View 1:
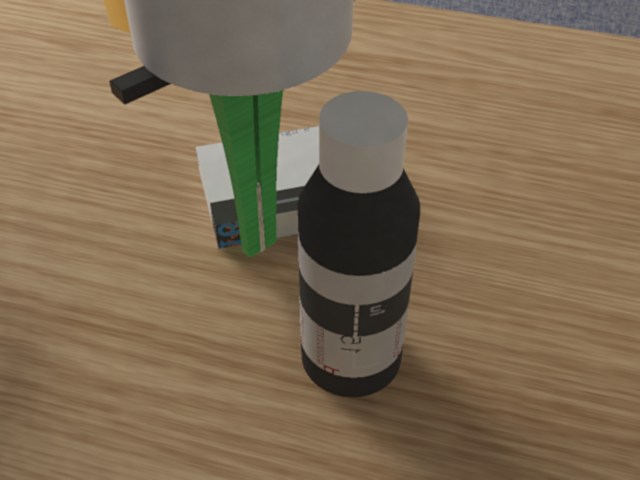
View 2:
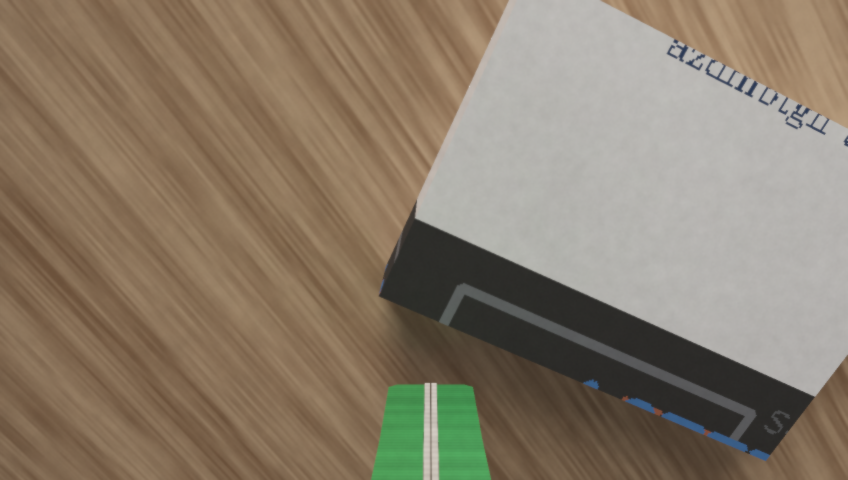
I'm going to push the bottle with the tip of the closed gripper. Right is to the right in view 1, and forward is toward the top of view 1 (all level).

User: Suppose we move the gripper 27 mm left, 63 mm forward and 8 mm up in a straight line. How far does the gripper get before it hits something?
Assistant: About 10 mm
